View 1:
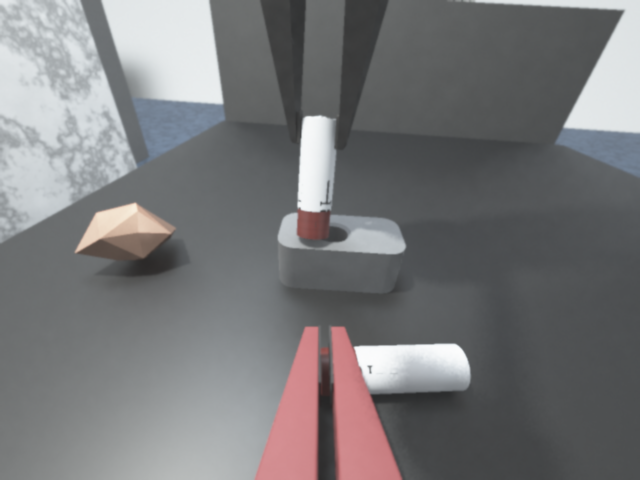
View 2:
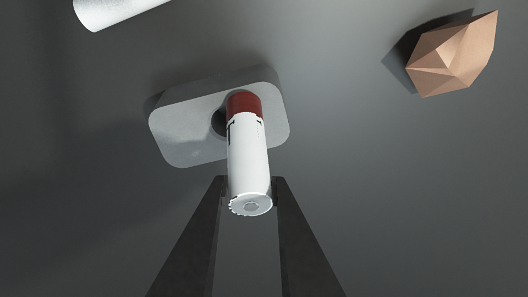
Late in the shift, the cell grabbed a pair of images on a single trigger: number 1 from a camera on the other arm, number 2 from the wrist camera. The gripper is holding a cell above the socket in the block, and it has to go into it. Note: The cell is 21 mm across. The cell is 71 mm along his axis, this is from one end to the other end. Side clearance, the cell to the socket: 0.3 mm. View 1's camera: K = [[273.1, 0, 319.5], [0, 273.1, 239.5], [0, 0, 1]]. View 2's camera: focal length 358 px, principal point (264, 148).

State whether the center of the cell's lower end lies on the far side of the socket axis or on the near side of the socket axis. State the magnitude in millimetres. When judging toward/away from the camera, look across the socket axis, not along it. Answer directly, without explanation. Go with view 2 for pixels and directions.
Near side, 16 mm
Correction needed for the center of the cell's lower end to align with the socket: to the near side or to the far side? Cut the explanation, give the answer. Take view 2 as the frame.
Far side
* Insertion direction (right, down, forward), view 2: [-0.02, -0.50, 0.86]
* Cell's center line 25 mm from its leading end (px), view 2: (245, 135)
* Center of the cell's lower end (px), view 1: (312, 235)
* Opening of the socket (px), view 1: (332, 231)
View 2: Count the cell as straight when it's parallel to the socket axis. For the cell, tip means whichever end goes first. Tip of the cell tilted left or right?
Left
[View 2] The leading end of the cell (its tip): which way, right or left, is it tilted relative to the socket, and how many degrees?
Left, 6.6°
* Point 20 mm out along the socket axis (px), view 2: (225, 139)
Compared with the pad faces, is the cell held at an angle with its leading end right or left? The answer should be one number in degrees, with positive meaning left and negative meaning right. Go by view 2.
4.4
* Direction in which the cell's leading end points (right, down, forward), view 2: [-0.09, -0.76, 0.65]
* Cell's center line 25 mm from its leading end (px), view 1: (315, 197)
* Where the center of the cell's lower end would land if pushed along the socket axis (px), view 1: (312, 239)
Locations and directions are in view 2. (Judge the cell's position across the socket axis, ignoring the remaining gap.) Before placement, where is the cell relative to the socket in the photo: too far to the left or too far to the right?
It's too far to the right.
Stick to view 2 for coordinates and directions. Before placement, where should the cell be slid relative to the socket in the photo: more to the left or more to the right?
It should be slid more to the left.
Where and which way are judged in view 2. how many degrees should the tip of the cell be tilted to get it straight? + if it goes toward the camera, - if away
-18.3°
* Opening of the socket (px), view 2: (227, 123)
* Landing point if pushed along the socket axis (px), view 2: (243, 102)
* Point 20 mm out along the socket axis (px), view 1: (335, 206)
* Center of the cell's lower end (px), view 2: (243, 104)
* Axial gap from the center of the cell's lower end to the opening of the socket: 3 mm
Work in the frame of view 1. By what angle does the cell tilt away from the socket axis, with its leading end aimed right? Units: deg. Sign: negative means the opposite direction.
-0.8
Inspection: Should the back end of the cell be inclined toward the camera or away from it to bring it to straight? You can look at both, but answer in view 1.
The back end should be inclined 19.4° toward the camera.
